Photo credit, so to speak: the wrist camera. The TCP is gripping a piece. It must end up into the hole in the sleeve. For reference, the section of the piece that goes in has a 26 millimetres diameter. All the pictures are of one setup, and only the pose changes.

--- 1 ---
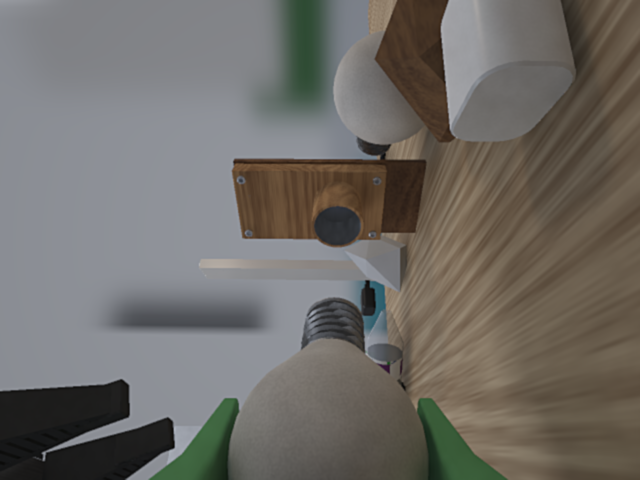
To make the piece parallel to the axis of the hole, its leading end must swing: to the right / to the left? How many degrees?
Left, 1.6°

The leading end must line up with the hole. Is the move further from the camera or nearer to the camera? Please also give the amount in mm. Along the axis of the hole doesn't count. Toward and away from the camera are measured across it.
Nearer, 7 mm

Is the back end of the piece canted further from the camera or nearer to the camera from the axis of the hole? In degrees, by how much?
Nearer, 6.3°

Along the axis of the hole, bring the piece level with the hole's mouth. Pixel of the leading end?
(334, 236)

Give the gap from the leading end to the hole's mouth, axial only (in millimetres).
65 mm

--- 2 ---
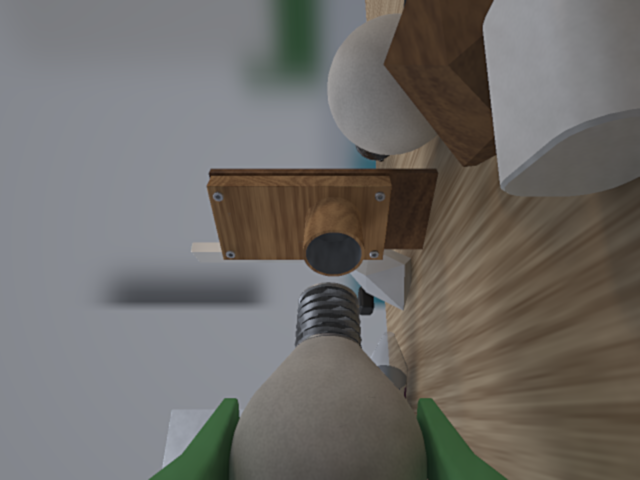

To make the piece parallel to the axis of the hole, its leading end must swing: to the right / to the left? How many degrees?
Left, 0.2°

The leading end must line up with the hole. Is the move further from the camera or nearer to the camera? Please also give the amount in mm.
Nearer, 1 mm

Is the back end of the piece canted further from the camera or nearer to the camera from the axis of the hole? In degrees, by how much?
Further, 3.2°

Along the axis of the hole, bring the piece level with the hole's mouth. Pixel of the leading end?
(328, 256)

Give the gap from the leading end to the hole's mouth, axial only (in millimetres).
29 mm

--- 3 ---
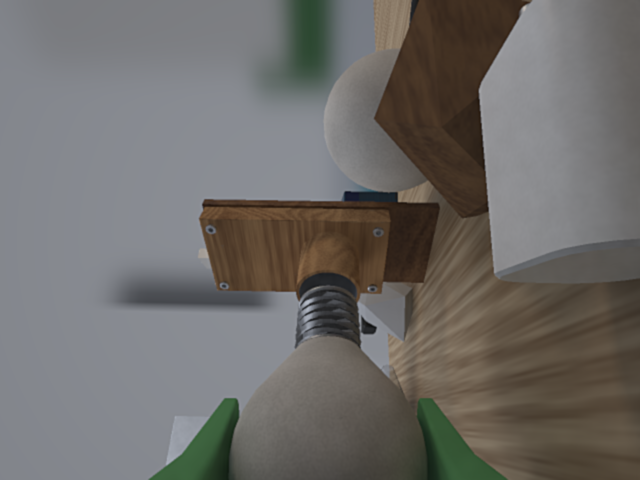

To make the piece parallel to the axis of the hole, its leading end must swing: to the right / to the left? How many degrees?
Right, 1.7°

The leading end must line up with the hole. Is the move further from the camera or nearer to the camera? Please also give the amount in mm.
Further, 5 mm

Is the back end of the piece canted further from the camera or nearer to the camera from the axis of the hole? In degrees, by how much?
Further, 0.5°

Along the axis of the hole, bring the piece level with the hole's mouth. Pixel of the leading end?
(328, 285)

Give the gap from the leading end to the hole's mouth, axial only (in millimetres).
12 mm

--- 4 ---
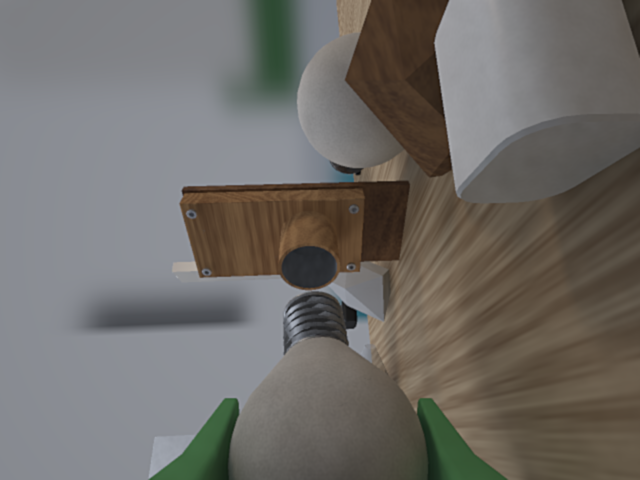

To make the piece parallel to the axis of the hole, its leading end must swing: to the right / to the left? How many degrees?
Right, 3.4°

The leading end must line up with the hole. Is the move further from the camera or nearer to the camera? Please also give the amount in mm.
Nearer, 3 mm

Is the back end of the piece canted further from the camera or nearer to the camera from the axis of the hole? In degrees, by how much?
Nearer, 2.4°

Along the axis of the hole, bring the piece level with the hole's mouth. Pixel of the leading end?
(311, 273)

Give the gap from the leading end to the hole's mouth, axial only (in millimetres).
25 mm

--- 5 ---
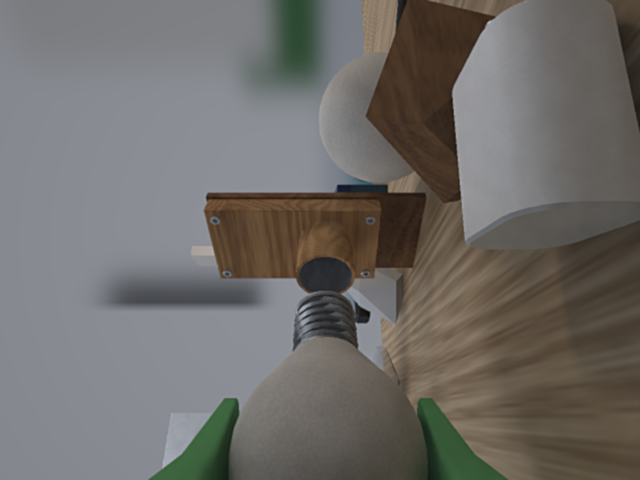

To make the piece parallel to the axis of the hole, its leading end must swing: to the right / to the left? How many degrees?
Right, 1.4°

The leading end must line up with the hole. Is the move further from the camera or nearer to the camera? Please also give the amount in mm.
Further, 6 mm

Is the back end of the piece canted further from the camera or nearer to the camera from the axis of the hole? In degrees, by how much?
Nearer, 4.6°

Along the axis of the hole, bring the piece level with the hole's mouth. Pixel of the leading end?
(325, 267)

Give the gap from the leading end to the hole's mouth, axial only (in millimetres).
28 mm

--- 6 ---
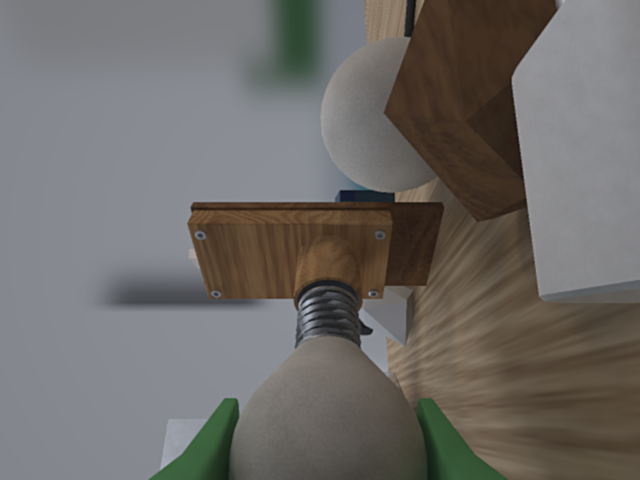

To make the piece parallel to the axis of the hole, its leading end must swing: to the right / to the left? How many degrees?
0.0°

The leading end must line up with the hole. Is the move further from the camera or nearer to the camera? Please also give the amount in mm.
0 mm

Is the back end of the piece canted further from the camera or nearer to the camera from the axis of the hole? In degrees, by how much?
Nearer, 0.1°

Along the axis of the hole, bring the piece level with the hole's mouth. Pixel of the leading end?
(328, 302)

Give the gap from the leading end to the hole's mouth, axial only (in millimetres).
2 mm

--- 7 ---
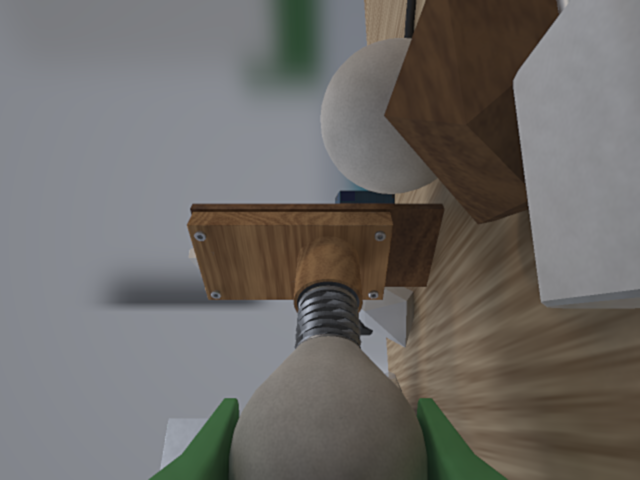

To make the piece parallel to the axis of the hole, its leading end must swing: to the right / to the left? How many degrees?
0.0°

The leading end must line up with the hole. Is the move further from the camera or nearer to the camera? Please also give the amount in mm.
0 mm

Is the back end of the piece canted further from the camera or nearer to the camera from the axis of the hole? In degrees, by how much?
0.0°

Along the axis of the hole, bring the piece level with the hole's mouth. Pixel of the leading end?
(328, 303)

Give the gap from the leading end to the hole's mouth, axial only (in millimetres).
1 mm

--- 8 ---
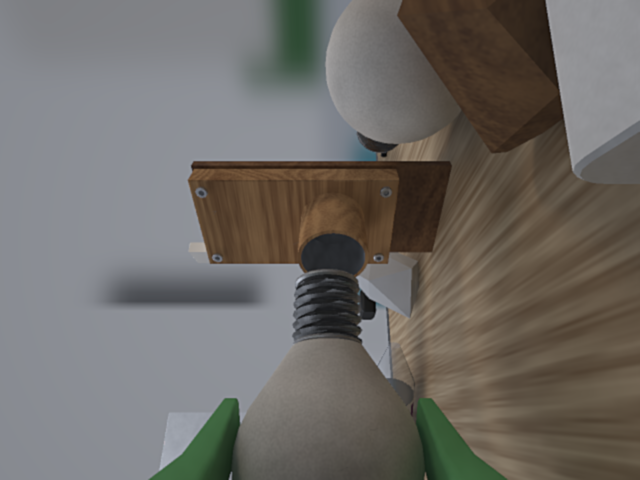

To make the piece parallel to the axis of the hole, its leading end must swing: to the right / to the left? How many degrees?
Right, 0.3°

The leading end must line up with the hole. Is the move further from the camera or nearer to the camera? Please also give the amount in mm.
Nearer, 1 mm

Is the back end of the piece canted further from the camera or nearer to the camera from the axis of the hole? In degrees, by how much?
Further, 20.2°

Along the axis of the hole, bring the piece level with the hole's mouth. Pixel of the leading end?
(327, 260)

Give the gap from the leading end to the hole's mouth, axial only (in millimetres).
13 mm
